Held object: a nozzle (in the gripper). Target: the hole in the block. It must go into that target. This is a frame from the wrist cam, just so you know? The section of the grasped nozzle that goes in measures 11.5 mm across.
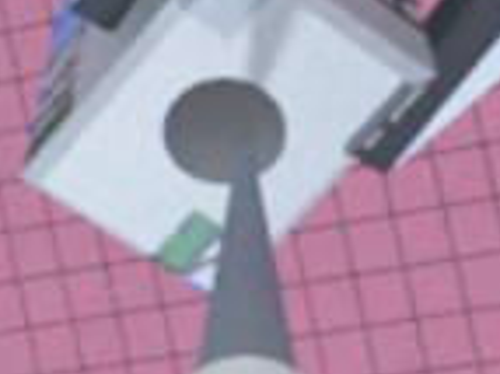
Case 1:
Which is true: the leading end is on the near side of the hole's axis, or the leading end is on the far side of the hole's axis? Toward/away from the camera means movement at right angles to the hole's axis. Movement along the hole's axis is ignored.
Near side
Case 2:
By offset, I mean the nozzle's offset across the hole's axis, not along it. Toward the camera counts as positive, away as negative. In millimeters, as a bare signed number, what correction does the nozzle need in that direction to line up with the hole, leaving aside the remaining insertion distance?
-1.6
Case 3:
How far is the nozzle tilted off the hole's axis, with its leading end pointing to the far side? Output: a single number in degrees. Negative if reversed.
0.0
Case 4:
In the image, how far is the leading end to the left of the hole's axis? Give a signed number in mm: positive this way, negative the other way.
-2.7
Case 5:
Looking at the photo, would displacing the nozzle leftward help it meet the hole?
Yes
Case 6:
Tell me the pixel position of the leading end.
[245, 154]
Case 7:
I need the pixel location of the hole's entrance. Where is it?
[224, 132]
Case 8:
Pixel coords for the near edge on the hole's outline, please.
[224, 77]
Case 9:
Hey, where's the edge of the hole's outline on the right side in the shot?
[287, 132]
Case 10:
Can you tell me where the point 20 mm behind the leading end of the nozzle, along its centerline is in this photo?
[245, 246]
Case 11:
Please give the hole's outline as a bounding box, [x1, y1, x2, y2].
[161, 77, 287, 185]
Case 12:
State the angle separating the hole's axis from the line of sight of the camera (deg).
30.9
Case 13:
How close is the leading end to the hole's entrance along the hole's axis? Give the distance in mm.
8.3 mm
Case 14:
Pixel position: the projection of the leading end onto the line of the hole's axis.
[224, 165]
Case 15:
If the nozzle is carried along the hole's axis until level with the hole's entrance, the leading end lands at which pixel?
[245, 121]
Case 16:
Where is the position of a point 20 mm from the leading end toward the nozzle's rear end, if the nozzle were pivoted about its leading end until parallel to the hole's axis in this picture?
[245, 246]
